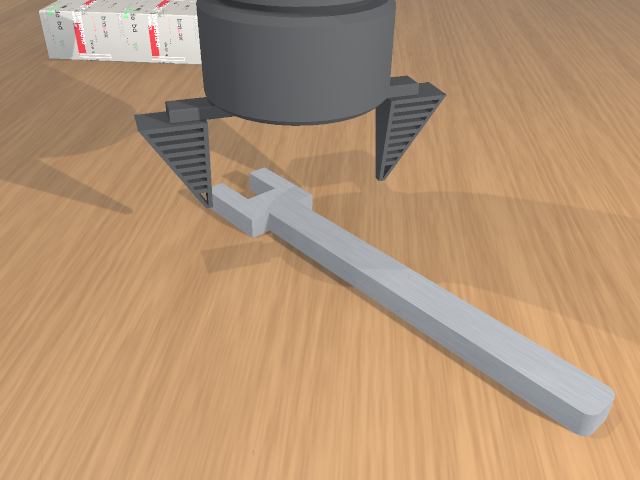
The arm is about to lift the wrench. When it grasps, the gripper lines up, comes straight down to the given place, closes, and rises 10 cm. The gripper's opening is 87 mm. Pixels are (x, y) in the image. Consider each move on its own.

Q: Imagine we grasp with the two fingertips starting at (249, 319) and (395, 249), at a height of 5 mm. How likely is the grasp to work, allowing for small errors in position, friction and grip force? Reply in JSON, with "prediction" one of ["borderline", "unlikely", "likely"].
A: {"prediction": "likely"}

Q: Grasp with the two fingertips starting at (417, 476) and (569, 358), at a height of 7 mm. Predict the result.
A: It swings in the fingers, since they grip too far from its center of mass.

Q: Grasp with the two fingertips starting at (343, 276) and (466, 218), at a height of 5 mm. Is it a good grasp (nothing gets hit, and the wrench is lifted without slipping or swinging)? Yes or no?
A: Yes

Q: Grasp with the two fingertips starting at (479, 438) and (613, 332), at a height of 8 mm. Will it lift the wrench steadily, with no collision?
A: No

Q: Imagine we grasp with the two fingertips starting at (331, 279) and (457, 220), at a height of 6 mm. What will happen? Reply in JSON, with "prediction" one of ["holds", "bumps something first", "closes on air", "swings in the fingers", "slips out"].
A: {"prediction": "holds"}

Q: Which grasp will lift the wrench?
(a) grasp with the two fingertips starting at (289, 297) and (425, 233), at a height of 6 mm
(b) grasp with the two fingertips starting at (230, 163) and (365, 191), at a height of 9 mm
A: (a)

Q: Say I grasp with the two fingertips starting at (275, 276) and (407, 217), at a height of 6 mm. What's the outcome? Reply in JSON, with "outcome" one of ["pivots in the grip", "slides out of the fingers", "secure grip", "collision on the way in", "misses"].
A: {"outcome": "secure grip"}

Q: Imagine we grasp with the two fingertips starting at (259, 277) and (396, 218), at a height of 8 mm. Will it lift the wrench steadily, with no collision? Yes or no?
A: Yes
